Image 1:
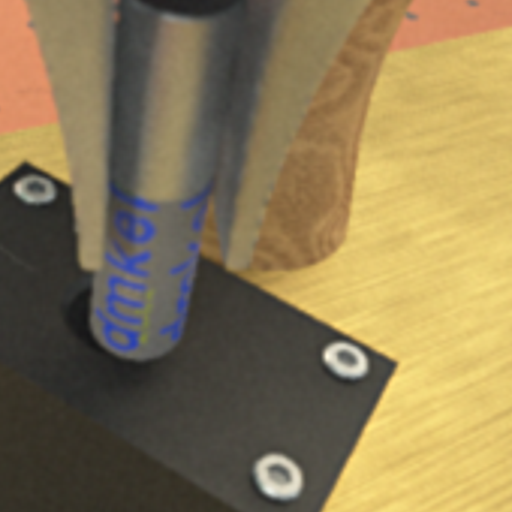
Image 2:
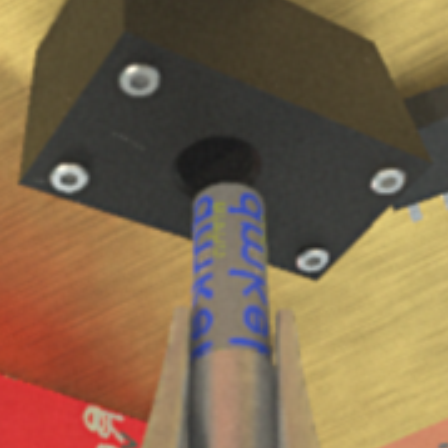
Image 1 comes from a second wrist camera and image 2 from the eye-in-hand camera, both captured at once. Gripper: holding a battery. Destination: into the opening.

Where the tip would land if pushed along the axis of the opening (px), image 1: (131, 341)
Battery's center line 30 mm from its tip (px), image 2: (232, 415)
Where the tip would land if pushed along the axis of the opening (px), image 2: (226, 188)

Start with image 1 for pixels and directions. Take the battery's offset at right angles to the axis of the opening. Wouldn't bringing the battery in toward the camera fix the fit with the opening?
No
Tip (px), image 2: (228, 203)
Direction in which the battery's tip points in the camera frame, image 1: [-0.04, 0.66, 0.75]
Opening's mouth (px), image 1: (117, 312)

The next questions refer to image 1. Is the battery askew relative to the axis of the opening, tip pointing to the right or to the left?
Right
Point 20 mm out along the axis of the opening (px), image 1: (153, 184)

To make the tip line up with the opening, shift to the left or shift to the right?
Left

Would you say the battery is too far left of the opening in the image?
No
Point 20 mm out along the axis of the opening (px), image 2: (235, 285)
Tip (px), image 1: (136, 324)
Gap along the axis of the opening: 3.0 mm
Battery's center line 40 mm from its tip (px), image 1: (179, 23)
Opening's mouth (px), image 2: (216, 169)

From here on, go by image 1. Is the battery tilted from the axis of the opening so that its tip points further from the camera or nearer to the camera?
Further

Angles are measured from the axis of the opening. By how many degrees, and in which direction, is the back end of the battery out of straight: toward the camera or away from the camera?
6°, toward the camera
